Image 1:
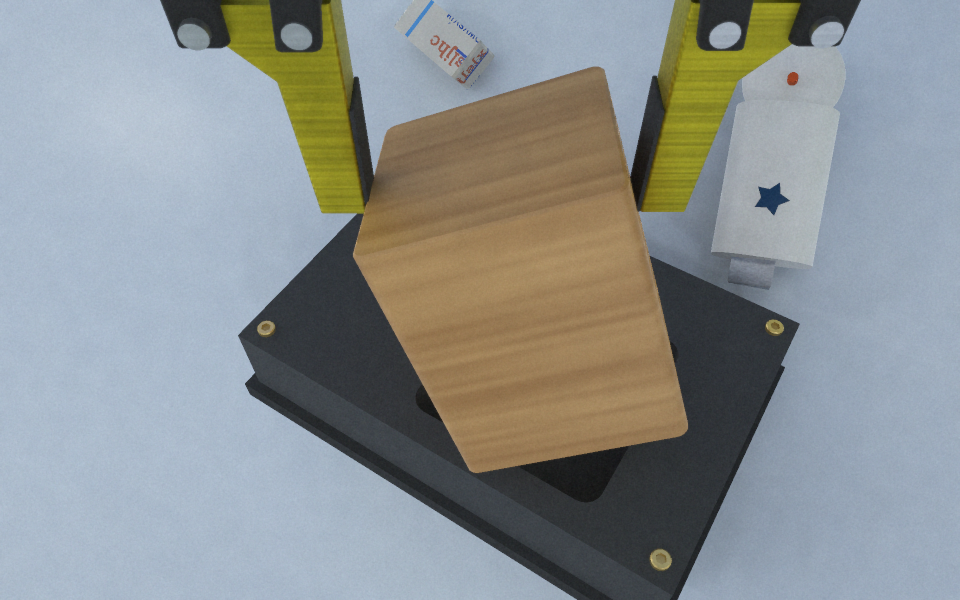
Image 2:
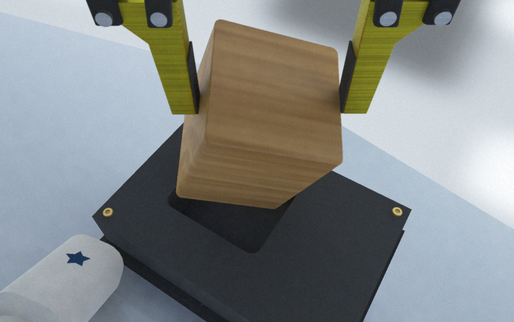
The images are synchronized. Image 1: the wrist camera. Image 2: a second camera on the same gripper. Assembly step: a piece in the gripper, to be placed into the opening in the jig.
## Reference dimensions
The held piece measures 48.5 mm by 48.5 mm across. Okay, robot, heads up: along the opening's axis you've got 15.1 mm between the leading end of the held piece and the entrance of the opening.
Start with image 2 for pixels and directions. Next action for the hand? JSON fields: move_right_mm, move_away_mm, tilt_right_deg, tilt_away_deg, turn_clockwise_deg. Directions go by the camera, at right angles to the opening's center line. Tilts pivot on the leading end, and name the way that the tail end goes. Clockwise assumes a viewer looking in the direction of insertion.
{"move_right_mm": 2.3, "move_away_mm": -9.3, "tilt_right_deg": -17, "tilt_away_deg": 16, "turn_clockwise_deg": 33}

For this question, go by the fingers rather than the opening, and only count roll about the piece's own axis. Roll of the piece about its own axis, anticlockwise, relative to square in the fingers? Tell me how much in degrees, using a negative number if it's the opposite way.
-2

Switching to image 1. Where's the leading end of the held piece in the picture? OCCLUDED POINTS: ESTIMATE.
(569, 375)

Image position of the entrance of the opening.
(549, 374)

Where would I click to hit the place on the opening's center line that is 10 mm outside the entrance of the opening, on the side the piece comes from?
(552, 353)

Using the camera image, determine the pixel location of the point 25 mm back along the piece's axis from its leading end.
(540, 297)

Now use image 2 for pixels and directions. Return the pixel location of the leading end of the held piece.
(231, 154)

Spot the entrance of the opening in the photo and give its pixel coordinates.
(238, 187)

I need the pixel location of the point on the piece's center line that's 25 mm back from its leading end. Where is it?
(246, 133)

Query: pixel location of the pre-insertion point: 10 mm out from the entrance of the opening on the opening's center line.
(237, 176)

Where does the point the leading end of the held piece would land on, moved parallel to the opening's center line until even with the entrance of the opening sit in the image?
(232, 172)

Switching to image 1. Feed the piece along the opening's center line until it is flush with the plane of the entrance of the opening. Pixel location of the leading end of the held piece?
(563, 405)
